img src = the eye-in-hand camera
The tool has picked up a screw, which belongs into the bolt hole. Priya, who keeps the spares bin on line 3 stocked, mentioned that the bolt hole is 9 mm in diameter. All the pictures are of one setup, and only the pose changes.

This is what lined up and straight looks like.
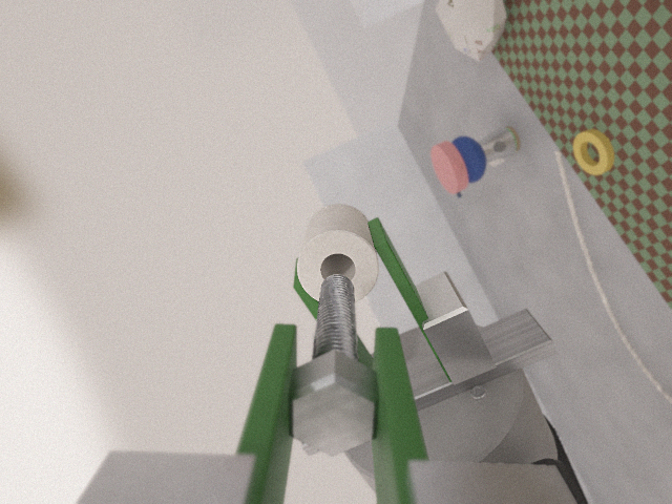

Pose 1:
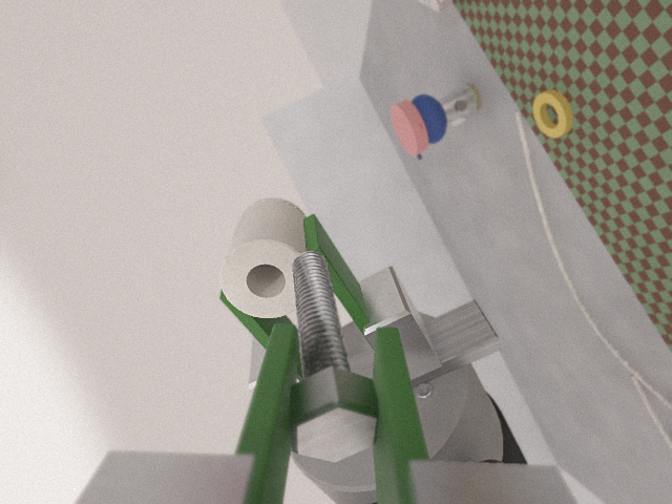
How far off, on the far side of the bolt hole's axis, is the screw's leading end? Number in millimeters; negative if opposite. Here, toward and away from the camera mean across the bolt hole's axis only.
-6

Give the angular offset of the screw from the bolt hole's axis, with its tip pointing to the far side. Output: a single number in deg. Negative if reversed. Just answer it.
-6
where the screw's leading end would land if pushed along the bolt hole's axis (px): x=309, y=260

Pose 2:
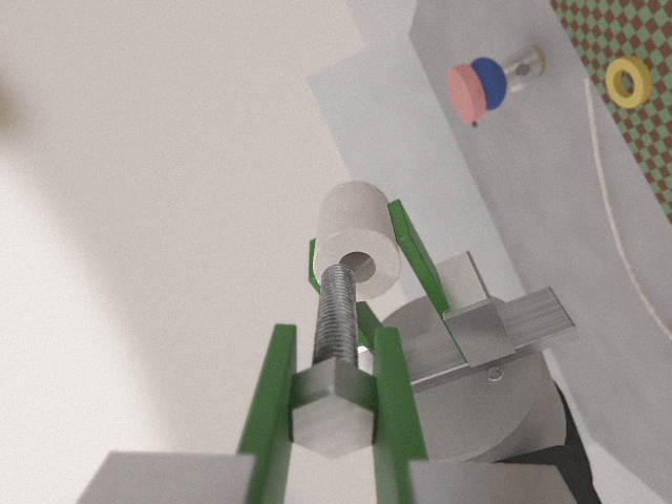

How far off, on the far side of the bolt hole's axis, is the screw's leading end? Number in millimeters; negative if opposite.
0

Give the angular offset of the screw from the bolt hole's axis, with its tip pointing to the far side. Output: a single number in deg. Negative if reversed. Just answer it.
6
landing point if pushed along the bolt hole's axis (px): x=338, y=266

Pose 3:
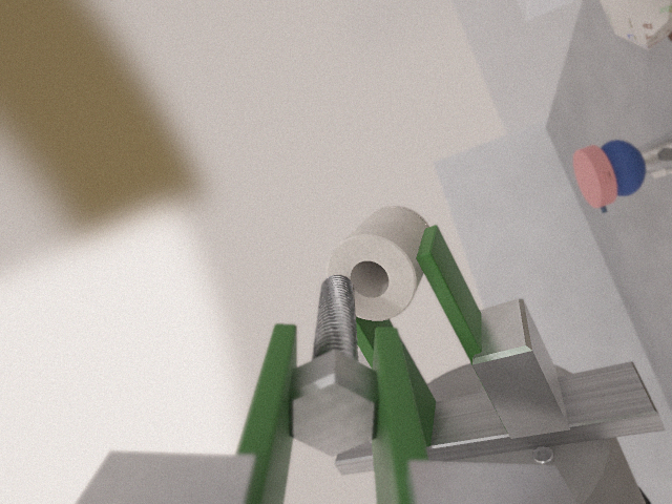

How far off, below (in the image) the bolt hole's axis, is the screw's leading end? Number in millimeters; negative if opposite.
3

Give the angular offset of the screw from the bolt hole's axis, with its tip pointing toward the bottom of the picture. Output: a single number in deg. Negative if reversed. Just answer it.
0
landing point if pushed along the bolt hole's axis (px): x=339, y=286

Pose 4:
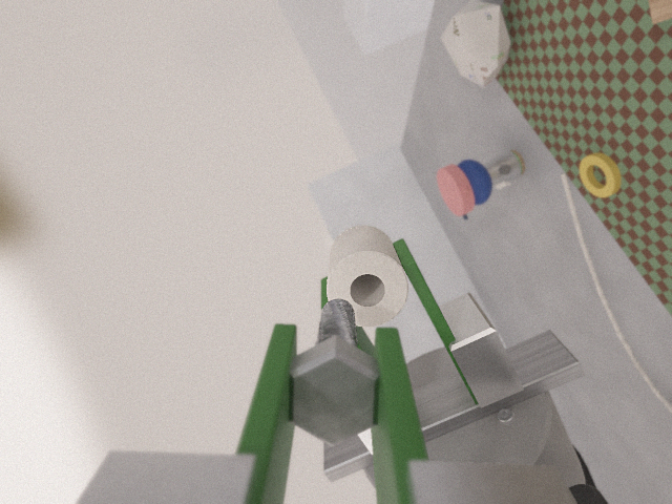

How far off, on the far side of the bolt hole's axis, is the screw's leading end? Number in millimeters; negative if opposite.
1

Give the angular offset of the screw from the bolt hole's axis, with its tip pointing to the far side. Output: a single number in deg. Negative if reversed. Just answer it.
9
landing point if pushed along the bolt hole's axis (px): x=338, y=297

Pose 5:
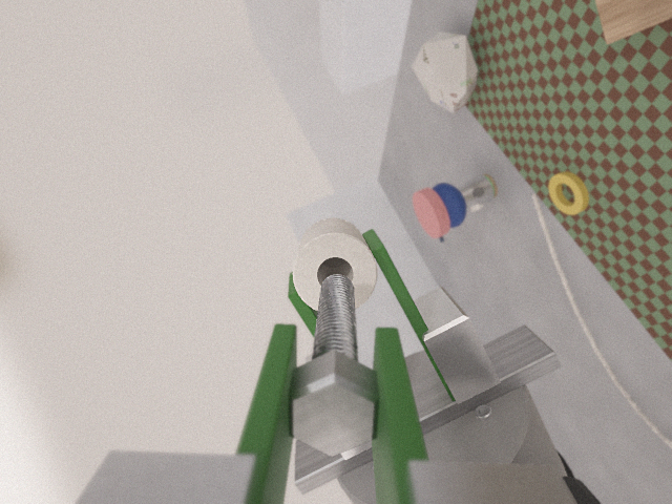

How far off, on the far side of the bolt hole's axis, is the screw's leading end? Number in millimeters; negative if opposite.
1

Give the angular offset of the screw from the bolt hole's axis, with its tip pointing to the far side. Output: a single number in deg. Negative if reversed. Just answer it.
-8
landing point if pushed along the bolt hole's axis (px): x=336, y=280

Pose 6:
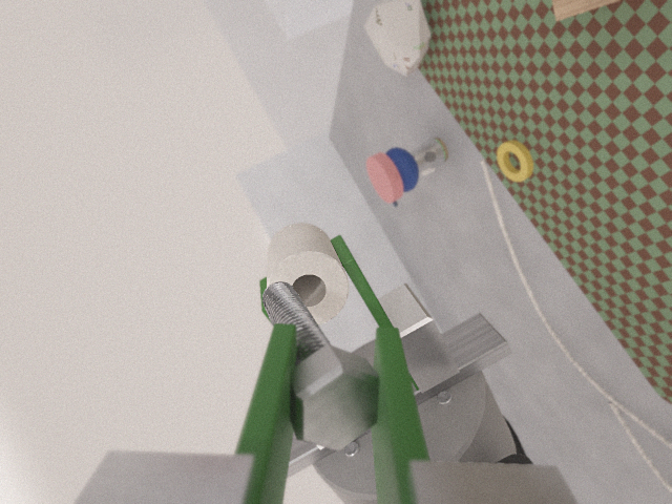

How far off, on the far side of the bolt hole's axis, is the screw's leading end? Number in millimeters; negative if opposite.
-4

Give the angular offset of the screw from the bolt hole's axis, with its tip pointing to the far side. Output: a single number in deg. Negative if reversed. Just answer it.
0
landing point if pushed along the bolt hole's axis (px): x=278, y=280

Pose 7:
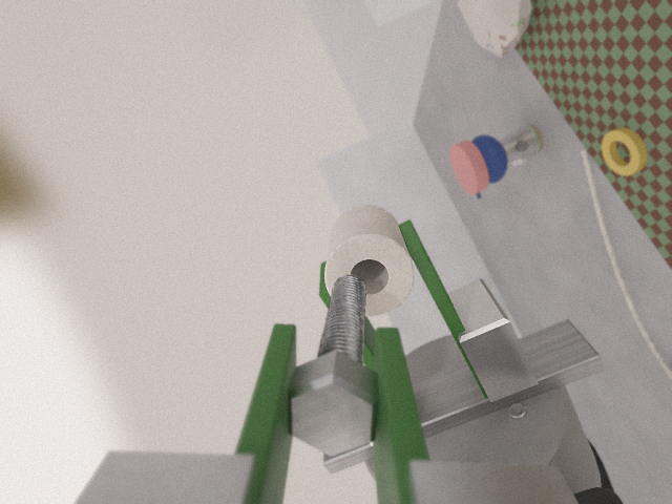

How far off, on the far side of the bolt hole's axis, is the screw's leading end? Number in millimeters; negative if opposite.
2
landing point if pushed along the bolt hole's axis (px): x=349, y=284
